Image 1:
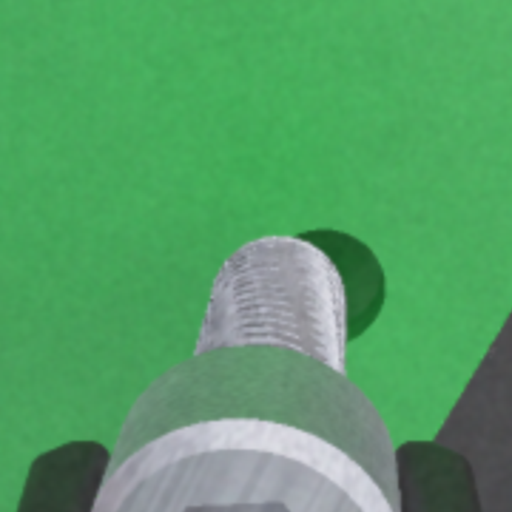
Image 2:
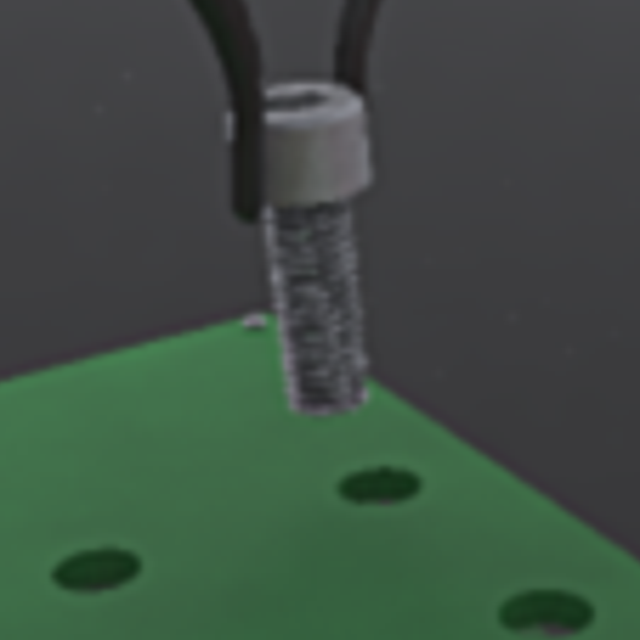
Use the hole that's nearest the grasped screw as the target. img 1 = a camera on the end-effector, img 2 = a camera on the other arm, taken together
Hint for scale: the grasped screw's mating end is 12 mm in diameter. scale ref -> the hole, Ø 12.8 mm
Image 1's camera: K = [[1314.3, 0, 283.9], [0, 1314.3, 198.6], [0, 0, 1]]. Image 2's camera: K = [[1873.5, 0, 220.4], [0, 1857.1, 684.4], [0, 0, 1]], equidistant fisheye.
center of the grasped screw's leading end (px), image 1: x=279, y=295
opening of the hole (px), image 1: x=323, y=288
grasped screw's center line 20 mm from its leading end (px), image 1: x=266, y=388
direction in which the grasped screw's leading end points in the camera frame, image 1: [0.04, -0.28, 0.96]
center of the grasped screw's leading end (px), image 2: x=328, y=400
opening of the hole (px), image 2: x=379, y=486
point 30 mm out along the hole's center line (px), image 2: x=366, y=297
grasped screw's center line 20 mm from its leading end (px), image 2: x=313, y=273
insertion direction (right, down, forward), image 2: [0.10, 0.84, 0.53]
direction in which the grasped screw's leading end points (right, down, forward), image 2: [0.13, 0.82, 0.56]
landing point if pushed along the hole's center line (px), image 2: x=335, y=491
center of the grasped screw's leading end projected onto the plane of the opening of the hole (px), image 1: x=279, y=243
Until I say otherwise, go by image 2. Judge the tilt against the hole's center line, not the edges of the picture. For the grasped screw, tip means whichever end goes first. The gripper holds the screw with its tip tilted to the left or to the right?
The tip is tilted to the right.
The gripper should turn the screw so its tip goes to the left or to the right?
So the tip goes to the left.
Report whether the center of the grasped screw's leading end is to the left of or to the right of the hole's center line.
left
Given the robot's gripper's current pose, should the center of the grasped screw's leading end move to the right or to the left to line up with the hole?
right
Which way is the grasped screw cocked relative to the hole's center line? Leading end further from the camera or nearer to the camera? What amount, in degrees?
2° further
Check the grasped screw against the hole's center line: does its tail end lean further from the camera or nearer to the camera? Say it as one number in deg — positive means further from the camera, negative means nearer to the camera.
-2
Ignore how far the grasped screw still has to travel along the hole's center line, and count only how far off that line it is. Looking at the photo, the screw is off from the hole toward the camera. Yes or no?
Yes
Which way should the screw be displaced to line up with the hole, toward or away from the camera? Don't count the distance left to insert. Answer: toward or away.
away
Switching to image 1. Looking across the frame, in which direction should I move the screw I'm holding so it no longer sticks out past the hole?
To the right.
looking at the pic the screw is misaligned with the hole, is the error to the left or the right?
to the left
